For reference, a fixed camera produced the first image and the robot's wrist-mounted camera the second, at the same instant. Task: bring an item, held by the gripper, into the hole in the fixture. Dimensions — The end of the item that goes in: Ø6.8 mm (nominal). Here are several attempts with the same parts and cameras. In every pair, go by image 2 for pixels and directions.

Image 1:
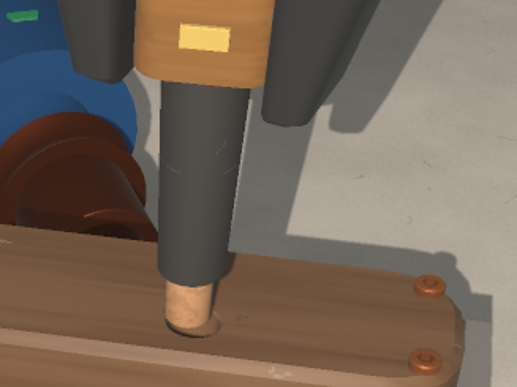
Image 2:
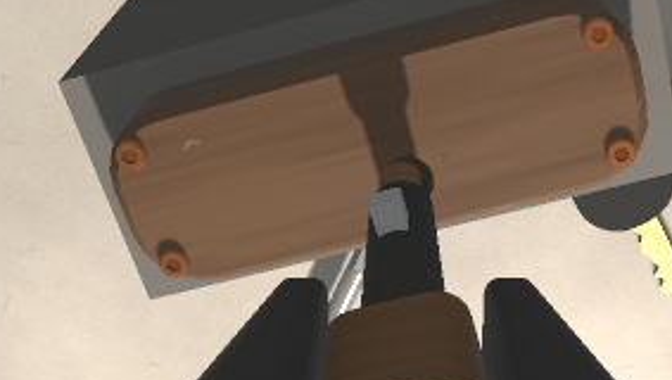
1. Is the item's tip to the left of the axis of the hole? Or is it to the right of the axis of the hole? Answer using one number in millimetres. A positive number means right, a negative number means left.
-1
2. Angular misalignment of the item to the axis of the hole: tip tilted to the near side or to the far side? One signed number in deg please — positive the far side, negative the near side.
-6.0
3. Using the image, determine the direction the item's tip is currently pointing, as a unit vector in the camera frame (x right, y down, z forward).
[-0.02, -0.57, 0.82]

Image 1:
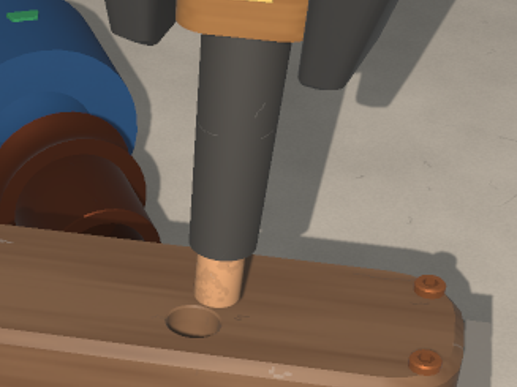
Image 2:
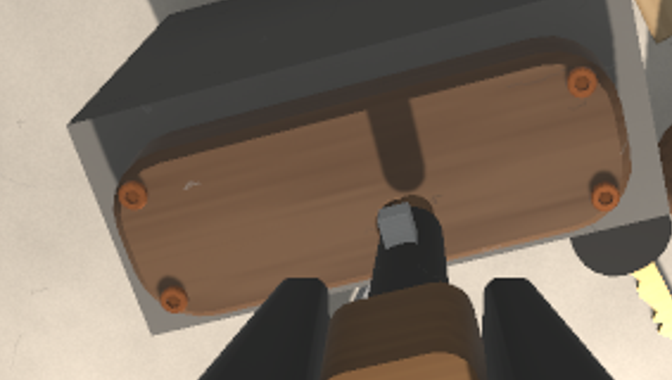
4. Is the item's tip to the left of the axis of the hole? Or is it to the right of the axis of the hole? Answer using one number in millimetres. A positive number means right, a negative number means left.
2
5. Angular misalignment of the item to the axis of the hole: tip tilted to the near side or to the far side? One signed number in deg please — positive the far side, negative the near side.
0.0
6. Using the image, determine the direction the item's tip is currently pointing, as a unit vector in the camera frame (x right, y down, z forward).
[0.02, -0.45, 0.89]

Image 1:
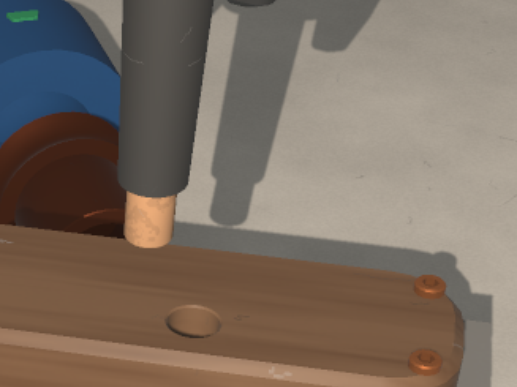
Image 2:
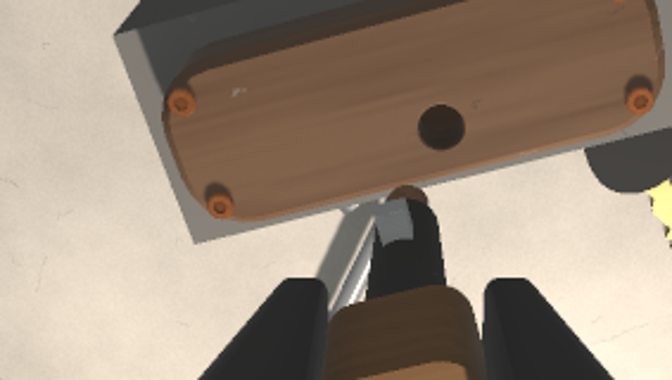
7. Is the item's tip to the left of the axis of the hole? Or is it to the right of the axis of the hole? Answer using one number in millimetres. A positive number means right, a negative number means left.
-6
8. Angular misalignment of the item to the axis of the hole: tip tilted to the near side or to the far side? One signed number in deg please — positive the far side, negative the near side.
0.0
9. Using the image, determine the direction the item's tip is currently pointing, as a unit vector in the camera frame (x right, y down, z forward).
[0.00, -0.48, 0.87]

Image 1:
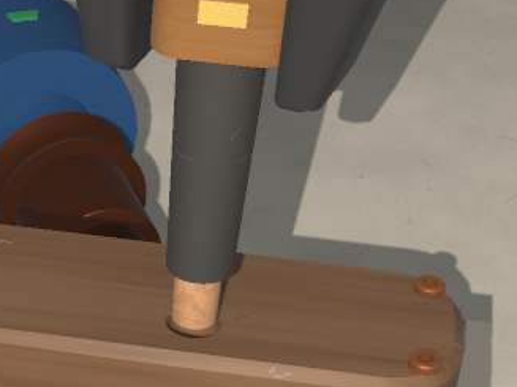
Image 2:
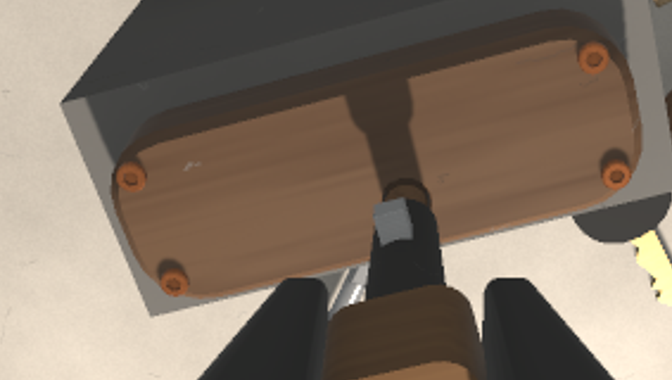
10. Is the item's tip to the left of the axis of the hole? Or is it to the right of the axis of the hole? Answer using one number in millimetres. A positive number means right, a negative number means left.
0
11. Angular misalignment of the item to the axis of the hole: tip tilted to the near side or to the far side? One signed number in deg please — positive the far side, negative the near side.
0.0
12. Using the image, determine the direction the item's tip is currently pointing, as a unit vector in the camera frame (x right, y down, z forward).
[0.00, -0.48, 0.87]
